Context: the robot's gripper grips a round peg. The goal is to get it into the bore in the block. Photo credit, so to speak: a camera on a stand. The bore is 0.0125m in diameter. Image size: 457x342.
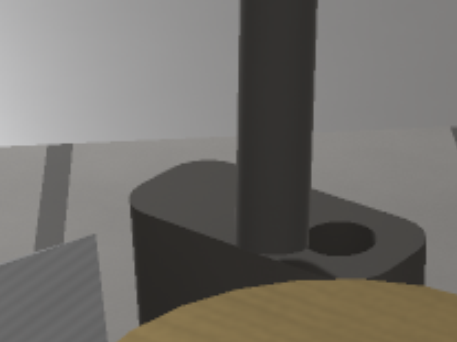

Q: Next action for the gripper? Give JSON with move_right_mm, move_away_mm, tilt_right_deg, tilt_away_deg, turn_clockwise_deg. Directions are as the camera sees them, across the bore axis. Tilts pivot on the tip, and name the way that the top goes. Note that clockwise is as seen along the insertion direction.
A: {"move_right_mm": 11.1, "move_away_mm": 8.7, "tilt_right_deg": -3, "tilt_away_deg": -11, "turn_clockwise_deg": 0}
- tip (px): [272, 243]
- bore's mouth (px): [339, 238]
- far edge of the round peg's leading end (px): [272, 233]
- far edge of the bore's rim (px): [338, 221]
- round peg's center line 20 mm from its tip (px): [275, 121]
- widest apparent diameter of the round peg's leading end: 74 px
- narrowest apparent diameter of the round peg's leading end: 22 px
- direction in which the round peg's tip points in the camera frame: [-0.03, 0.93, 0.36]
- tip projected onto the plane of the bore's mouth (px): [272, 264]
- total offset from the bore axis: 14.1 mm
